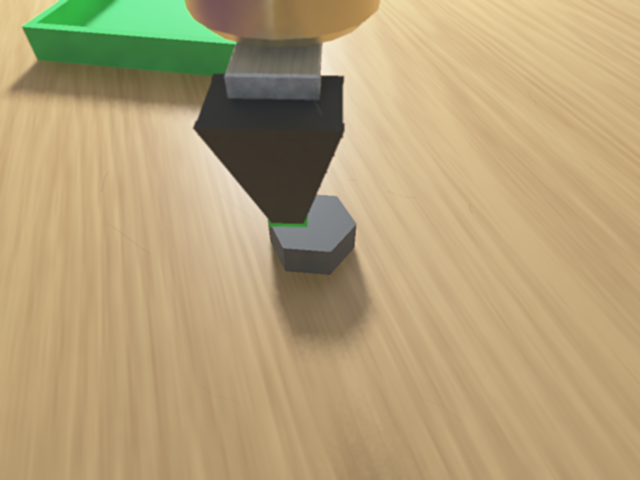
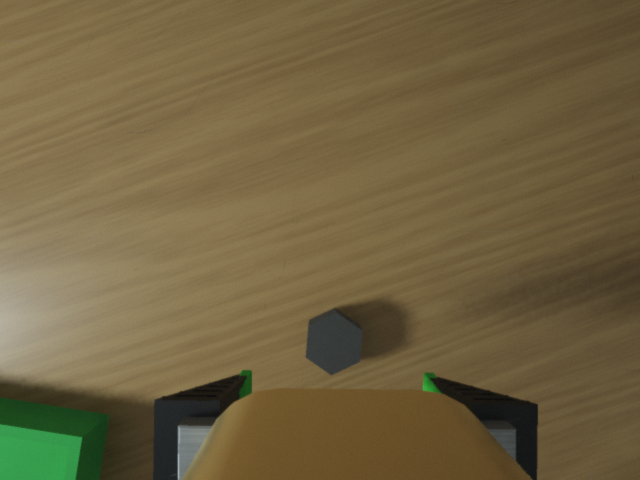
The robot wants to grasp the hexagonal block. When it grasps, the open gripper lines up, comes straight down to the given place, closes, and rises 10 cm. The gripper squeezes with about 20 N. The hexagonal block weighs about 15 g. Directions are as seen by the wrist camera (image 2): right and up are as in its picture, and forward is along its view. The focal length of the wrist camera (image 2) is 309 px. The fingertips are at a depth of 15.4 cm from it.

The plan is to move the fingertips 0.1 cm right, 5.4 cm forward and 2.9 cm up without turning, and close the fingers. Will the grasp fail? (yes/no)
yes

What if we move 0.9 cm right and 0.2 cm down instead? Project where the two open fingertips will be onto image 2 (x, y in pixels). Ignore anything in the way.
(269, 386) and (439, 388)

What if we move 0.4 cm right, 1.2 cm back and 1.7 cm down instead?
(254, 430) and (440, 432)

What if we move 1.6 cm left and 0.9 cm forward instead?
(225, 374) and (387, 376)

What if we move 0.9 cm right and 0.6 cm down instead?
(270, 393) and (441, 395)

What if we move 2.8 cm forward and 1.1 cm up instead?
(263, 340) and (407, 342)

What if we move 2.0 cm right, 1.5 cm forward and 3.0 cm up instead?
(294, 313) and (449, 315)

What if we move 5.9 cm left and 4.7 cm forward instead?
(176, 348) and (307, 350)

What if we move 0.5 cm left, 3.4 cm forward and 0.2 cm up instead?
(255, 352) and (395, 354)
